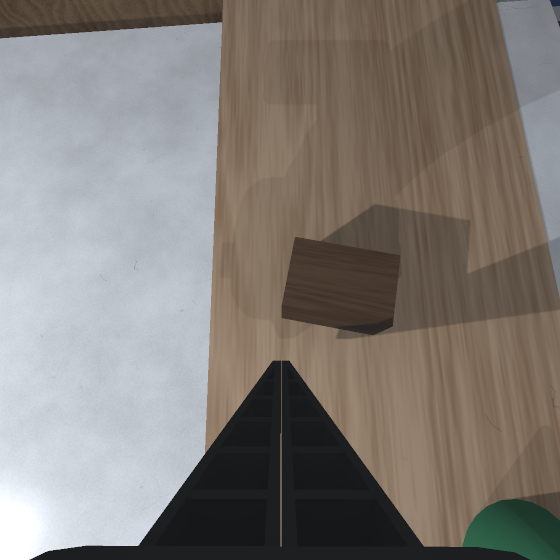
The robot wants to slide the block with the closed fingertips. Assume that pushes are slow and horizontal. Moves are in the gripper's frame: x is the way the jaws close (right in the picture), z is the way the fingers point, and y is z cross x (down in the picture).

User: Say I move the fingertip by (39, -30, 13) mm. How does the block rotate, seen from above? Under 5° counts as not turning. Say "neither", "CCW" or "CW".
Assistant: CCW

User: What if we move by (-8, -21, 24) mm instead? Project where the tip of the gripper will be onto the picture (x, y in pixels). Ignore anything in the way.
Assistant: (266, 313)

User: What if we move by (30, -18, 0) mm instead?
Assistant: (344, 330)

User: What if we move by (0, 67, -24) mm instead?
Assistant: (280, 535)

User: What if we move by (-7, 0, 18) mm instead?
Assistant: (267, 354)

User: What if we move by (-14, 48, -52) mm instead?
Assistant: (242, 552)
